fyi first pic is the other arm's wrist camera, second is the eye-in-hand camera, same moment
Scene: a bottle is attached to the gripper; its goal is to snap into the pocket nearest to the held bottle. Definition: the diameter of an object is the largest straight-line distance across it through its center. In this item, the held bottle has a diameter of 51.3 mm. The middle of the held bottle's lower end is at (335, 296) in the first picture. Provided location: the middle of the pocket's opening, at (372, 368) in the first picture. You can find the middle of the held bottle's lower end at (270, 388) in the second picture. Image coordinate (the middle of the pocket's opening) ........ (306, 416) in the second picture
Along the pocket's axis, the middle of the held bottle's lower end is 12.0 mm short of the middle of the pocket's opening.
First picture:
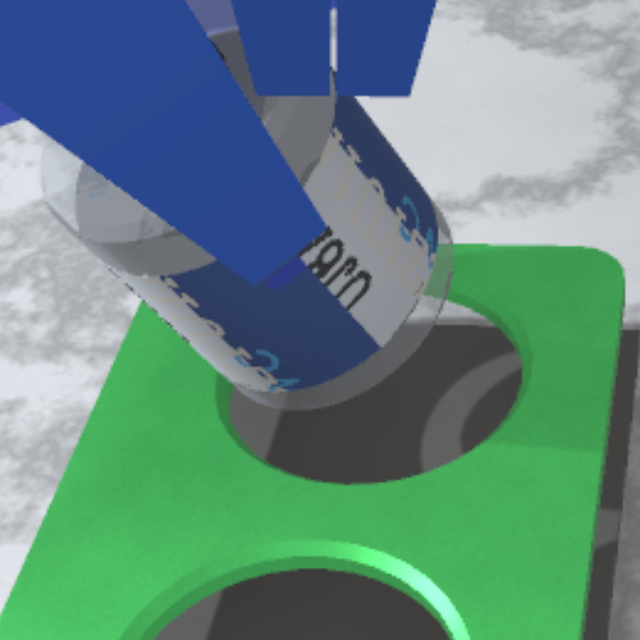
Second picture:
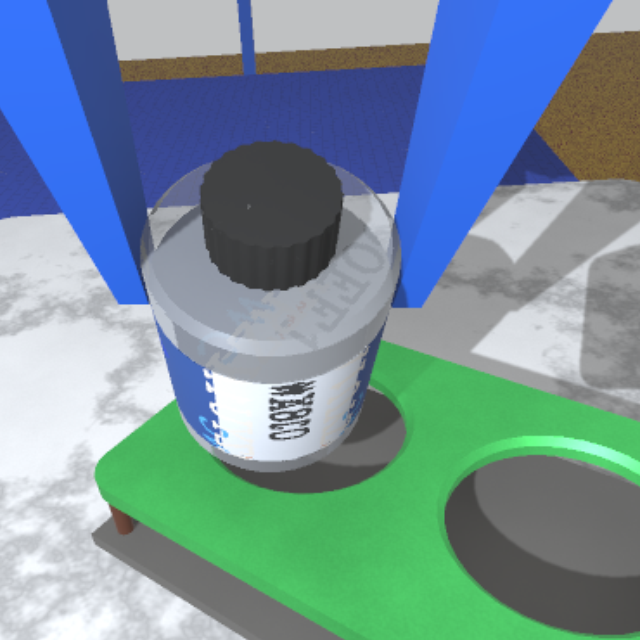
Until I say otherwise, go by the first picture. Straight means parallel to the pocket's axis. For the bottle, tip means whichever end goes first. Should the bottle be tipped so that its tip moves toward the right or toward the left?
Its tip should move toward the left.

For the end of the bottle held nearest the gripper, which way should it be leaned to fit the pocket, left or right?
right
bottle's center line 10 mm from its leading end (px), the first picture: (310, 268)
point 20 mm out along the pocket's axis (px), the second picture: (304, 359)

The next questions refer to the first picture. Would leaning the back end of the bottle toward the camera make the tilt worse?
Yes

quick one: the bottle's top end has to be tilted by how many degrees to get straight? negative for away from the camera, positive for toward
-12°
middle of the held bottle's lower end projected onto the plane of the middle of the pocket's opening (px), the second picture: (273, 421)

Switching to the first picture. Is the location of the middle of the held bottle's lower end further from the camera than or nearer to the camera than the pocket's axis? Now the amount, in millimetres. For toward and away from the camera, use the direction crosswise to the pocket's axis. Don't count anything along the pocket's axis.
further, 8.8 mm

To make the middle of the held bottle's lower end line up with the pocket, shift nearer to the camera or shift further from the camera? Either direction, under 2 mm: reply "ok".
nearer
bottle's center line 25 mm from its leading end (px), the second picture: (270, 338)
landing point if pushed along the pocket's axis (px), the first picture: (344, 343)
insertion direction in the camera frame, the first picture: [0.13, 0.74, 0.66]
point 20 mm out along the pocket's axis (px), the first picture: (358, 288)
